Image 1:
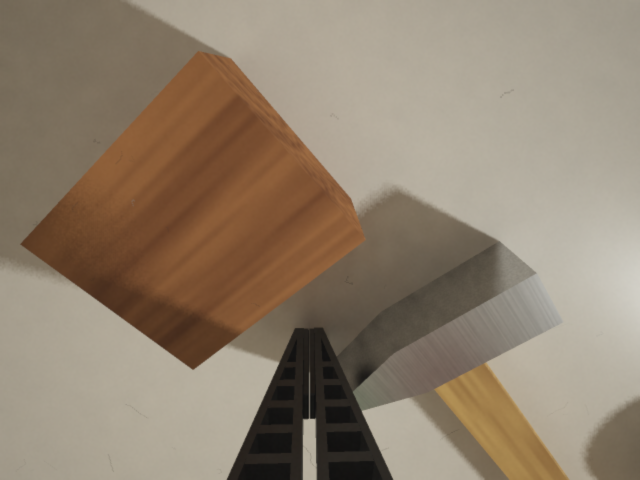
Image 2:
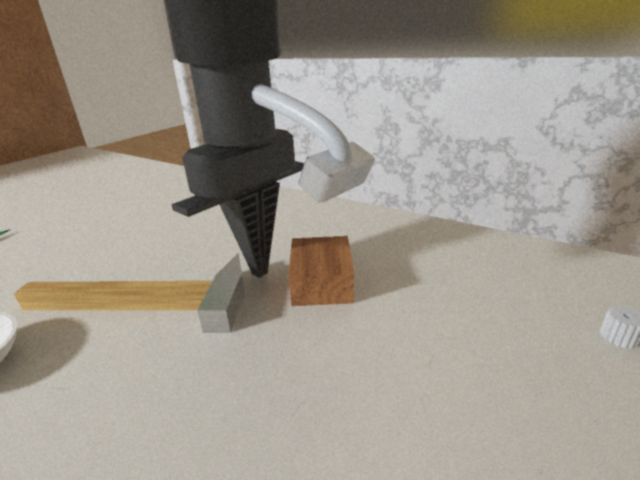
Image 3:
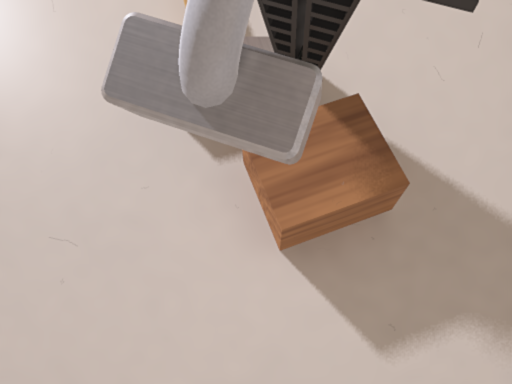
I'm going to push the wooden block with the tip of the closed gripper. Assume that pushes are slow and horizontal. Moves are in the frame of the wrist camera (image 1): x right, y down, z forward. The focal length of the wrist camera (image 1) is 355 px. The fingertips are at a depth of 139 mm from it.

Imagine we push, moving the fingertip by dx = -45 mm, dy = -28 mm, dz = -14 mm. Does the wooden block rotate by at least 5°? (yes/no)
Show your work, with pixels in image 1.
The push goes from (309, 339) to (179, 270).
In image 1, it goes mostly left.
The center of mass is at (211, 217). Projected to the push's height, it's at (220, 204).
The push's line passes below the center of mass.
Pushing left, below the center of mass, turns it clockwise.
Answer: yes
